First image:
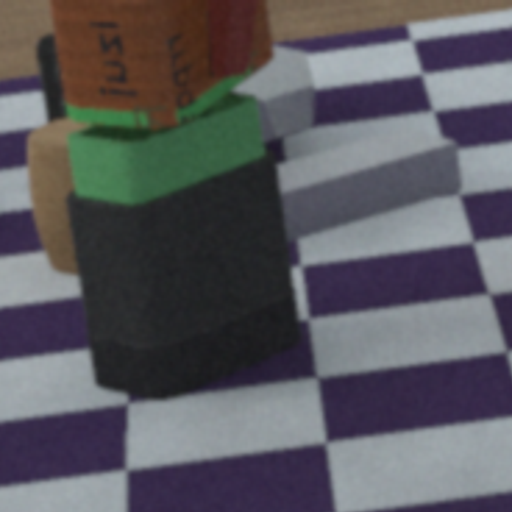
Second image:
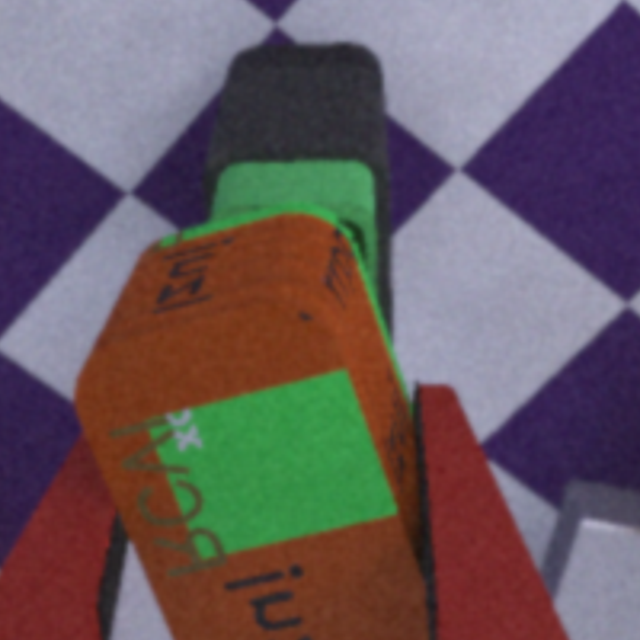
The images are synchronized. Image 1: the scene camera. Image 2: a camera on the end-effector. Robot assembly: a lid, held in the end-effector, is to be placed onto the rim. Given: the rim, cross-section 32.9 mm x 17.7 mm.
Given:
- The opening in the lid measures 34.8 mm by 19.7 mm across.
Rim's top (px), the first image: (162, 116)
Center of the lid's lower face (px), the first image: (172, 86)
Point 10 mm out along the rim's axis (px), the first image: (153, 60)
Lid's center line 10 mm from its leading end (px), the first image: (164, 32)
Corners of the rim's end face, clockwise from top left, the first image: (60, 136), (195, 86), (262, 95), (127, 146)
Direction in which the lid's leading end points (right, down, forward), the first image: [0.11, 0.86, 0.49]
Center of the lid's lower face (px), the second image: (286, 383)
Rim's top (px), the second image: (297, 338)
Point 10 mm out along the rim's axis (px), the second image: (294, 392)
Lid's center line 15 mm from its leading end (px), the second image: (268, 466)
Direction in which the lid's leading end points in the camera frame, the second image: [0.09, -0.27, 0.96]
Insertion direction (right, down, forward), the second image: [0.02, -0.32, 0.95]
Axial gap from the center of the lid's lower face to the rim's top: 4.8 mm
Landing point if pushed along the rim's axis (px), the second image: (288, 358)
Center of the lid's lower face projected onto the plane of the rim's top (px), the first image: (176, 112)

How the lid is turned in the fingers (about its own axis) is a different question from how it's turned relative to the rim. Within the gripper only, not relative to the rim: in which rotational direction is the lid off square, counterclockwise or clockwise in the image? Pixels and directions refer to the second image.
Counterclockwise

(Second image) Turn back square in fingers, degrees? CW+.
+18°

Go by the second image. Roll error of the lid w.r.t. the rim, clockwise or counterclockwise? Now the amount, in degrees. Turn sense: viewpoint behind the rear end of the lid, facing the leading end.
16 deg counterclockwise

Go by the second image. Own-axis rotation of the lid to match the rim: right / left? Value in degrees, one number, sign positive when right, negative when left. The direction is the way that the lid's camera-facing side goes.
16

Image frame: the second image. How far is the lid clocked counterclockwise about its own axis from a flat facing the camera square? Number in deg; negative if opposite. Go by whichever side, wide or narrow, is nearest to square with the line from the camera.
30

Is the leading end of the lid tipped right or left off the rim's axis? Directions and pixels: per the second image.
Right

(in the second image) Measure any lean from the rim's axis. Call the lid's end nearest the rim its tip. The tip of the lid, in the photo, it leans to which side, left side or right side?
right

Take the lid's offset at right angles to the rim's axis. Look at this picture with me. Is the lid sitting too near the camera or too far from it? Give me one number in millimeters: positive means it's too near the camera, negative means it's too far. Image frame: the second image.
-2.6 mm

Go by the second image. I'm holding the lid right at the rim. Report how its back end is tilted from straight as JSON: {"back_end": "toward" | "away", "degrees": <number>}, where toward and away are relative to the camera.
{"back_end": "toward", "degrees": 3}

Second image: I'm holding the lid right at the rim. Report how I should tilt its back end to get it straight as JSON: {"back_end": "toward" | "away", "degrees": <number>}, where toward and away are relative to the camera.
{"back_end": "away", "degrees": 3}
